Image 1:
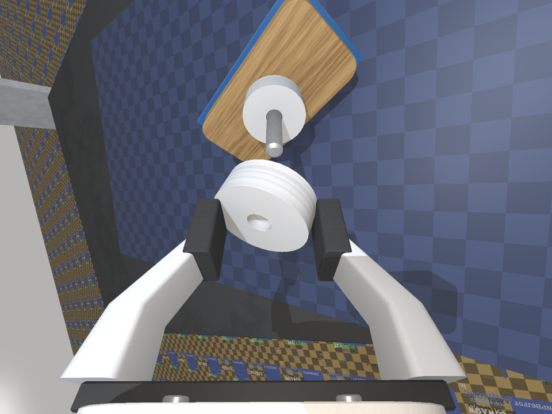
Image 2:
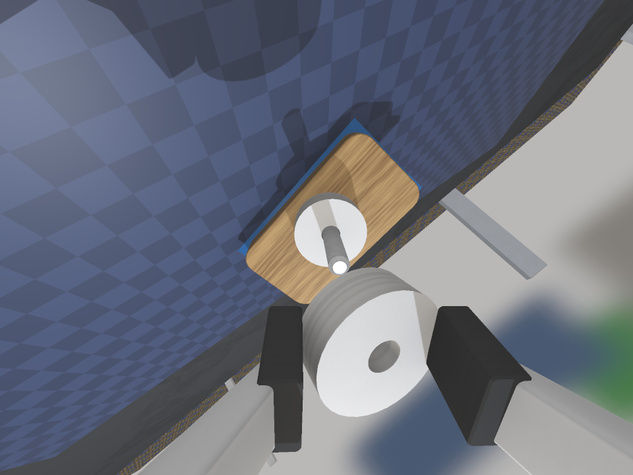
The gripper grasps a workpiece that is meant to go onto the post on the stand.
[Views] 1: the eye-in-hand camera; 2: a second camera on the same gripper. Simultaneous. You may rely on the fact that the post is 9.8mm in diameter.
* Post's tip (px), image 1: [274, 152]
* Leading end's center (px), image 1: [271, 196]
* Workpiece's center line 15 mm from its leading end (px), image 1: [259, 221]
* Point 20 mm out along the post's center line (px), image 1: [274, 175]
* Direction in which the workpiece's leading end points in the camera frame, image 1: [0.33, -0.73, 0.60]
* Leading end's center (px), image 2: [356, 325]
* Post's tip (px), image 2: [339, 267]
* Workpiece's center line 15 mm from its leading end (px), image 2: [383, 355]
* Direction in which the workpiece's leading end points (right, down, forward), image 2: [-0.38, -0.31, 0.87]
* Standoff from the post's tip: 37 mm
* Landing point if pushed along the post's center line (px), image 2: [341, 271]
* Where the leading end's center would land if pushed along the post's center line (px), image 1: [272, 149]

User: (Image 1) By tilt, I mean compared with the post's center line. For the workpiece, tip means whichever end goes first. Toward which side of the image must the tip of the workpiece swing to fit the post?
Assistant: Left

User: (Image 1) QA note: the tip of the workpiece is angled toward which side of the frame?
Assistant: Right

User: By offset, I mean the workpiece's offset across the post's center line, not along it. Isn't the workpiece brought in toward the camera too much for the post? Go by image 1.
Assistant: Yes

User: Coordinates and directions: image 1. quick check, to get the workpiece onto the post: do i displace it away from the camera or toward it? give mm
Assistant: away from the camera, 2 mm

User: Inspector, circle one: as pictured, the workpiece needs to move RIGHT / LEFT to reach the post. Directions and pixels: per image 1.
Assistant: Right

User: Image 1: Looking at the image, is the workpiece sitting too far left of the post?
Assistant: Yes

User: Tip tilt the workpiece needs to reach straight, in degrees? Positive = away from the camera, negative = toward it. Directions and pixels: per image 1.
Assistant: +4°

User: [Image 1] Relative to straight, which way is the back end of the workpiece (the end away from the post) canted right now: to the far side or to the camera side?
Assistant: Far side

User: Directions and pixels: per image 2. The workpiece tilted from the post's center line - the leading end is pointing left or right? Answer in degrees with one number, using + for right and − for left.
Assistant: -20

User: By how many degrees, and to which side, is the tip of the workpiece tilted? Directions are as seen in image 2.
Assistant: 20° to the left
